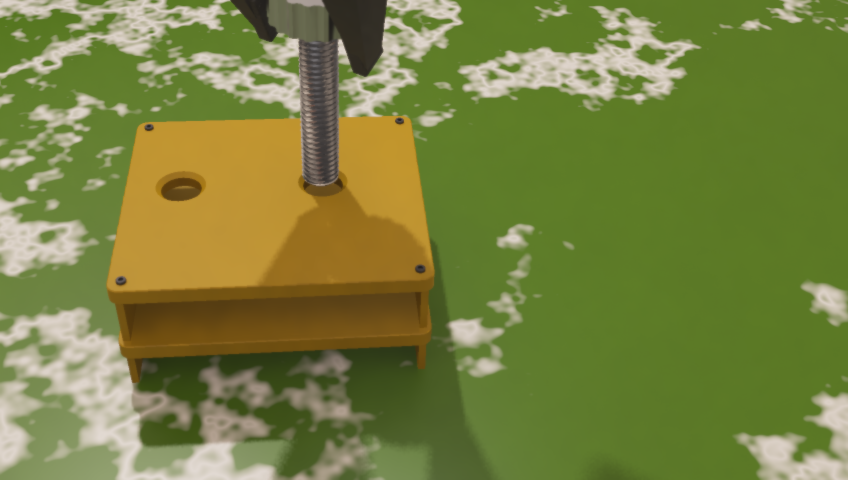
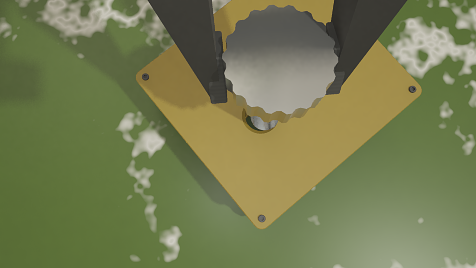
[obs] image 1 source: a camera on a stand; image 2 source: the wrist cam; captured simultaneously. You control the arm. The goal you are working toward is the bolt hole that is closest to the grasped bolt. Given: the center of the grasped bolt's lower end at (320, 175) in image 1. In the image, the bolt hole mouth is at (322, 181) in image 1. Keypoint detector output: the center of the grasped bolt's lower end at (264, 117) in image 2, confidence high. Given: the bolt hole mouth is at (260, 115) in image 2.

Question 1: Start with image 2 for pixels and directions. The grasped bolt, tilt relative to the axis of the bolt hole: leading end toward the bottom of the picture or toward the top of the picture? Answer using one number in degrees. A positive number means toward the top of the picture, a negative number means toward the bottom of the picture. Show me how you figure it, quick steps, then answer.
Leading end at (264, 117)
50 mm back along its center line: (270, 92)
If it were straight, that would be at (274, 93)
The difference has a component of 1.2 px toward the top of the picture
At about 2.22 px/mm, that's 1.2 / 2.22 = 0.5 mm
Its tail end leans asin(0.5 / 50) = 1° that way, so its leading end points toward the bottom of the picture
So: -1
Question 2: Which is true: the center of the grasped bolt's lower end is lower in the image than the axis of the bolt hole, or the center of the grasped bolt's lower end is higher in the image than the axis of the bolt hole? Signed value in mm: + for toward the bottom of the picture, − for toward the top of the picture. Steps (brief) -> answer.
Leading end at (264, 117), bolt hole at (260, 115)
Gap along the axis ≈ 1.3 mm
Pushed straight in, it lands at (264, 117)
Its miss has a component of 2.1 px toward the bottom of the picture
Scale that way ≈ 1.73 px/mm
Offset = 2.1 / 1.73 = 1.2 mm
So: 1.2
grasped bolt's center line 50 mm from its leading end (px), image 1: (319, 76)
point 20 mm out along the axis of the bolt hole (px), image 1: (321, 143)
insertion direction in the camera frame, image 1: [-0.03, 0.77, 0.64]
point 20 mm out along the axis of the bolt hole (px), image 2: (263, 107)
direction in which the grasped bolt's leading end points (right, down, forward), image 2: [0.02, 0.17, 0.98]
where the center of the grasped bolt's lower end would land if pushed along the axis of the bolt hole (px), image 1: (320, 178)
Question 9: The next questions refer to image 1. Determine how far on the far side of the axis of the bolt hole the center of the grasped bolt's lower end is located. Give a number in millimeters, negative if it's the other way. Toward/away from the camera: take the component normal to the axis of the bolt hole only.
2.3
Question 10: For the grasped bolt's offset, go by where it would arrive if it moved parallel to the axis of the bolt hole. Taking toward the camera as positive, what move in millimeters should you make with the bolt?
2.3 mm
